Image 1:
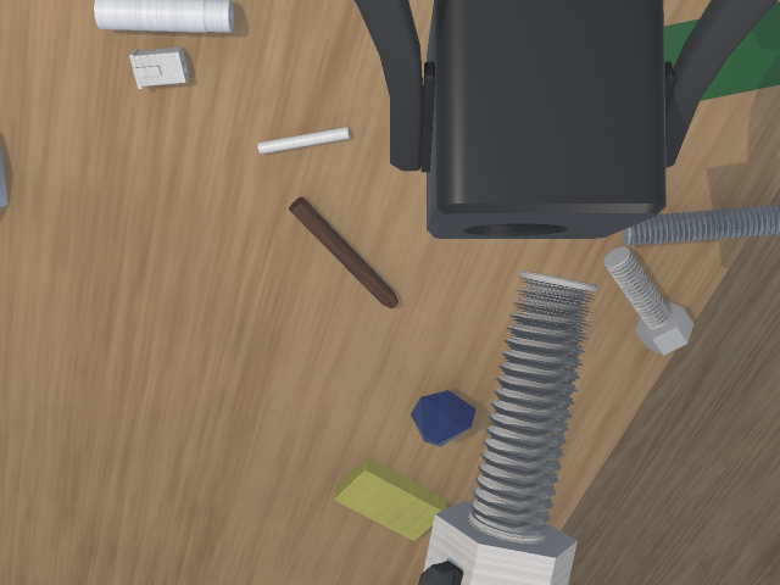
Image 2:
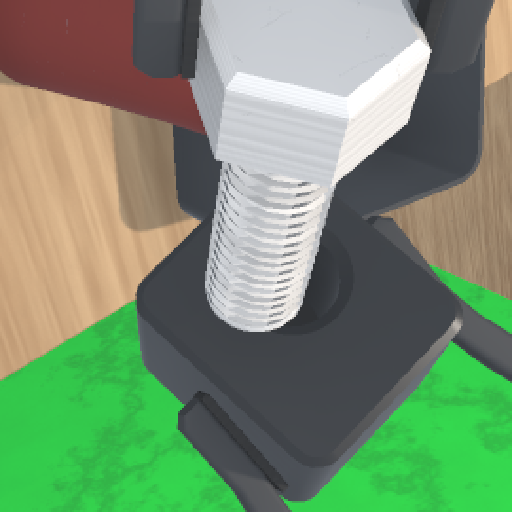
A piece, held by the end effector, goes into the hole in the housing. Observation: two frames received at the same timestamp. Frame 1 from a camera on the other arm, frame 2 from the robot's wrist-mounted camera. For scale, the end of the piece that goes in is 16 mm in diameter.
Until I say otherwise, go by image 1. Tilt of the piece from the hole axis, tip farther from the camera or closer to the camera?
Closer
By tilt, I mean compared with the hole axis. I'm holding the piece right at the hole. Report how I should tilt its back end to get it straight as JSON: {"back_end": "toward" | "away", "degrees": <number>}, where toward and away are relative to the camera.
{"back_end": "toward", "degrees": 4}
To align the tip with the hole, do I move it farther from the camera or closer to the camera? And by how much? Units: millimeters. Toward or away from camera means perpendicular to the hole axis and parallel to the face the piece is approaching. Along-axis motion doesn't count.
Closer, 2.4 mm
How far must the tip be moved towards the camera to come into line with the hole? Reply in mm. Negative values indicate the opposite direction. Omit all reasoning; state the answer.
2.4
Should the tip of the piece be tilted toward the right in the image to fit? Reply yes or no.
no
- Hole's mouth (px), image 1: x=514, y=230
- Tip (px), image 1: x=558, y=277
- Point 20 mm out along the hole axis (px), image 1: x=515, y=334
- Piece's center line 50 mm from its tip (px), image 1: x=506, y=526
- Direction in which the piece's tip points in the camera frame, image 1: [0.19, -0.98, -0.06]
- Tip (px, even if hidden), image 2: x=253, y=290
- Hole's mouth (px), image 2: x=290, y=275
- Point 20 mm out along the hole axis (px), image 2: x=300, y=234
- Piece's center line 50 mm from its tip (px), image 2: x=294, y=97
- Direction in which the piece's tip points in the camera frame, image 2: [0.01, 0.52, 0.85]
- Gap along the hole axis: 9.1 mm
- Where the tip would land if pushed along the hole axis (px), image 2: x=250, y=307
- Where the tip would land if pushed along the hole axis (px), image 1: x=558, y=230
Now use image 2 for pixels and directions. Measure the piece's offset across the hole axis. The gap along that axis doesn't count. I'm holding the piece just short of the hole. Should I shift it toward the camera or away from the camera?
I should shift it away from the camera.
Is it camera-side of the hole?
Yes.
